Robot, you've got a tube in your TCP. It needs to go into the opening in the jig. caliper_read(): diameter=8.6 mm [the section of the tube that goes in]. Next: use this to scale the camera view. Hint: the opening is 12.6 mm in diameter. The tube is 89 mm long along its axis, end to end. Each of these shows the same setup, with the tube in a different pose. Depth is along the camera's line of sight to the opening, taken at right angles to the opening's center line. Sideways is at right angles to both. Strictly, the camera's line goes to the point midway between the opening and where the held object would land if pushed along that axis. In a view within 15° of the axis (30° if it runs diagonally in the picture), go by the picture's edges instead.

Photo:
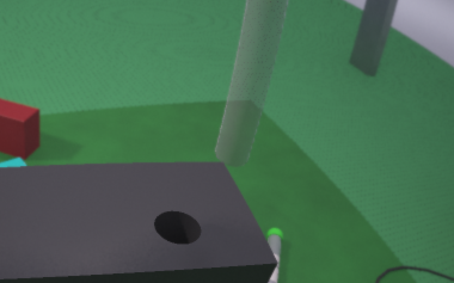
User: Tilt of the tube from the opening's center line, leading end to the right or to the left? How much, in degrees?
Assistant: 0 degrees

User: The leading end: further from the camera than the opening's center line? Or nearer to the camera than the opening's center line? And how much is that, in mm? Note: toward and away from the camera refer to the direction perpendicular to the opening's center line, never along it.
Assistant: Further, 10 mm

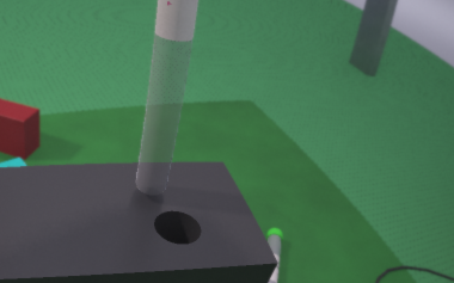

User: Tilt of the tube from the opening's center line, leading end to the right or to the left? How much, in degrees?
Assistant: 0 degrees

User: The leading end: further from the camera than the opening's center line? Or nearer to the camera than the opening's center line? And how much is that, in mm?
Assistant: Further, 11 mm

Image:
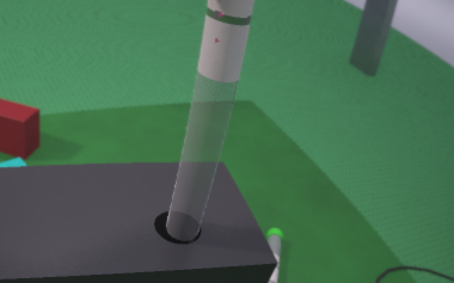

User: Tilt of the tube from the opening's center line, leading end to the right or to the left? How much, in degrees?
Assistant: 0 degrees

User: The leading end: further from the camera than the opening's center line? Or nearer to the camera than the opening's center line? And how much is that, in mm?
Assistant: Nearer, 1 mm

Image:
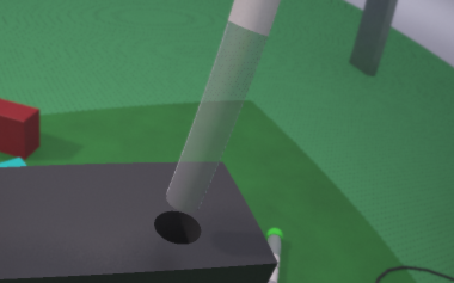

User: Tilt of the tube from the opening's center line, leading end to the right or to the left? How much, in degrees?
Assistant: Left, 8 degrees

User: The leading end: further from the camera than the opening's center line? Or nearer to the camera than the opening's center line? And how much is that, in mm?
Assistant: Nearer, 4 mm

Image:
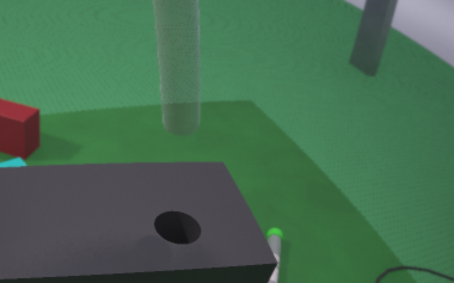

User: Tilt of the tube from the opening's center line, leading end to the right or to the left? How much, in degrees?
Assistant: Right, 9 degrees

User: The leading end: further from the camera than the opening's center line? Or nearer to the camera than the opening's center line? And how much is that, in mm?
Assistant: Further, 4 mm

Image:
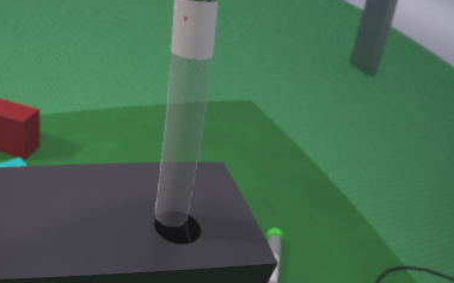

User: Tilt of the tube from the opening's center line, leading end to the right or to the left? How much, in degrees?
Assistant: Right, 3 degrees

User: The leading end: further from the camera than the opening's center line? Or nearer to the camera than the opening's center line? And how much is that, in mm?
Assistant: 0 mm

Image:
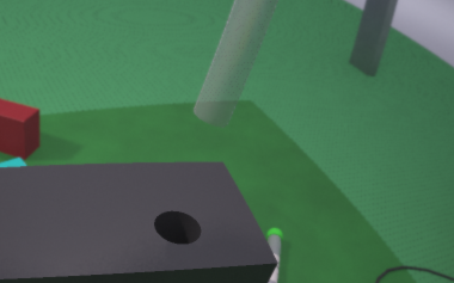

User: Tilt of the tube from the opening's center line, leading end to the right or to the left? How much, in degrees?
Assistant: Left, 10 degrees

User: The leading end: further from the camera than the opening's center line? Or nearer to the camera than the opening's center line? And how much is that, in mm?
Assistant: Further, 6 mm

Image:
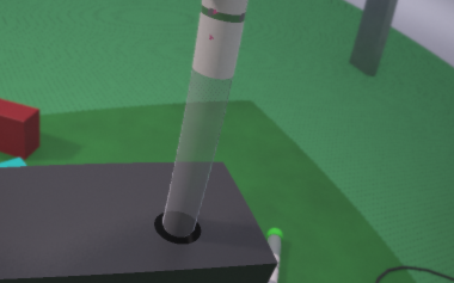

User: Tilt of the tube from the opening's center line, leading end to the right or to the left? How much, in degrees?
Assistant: 0 degrees

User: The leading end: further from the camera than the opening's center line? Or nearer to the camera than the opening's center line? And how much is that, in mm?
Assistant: 0 mm
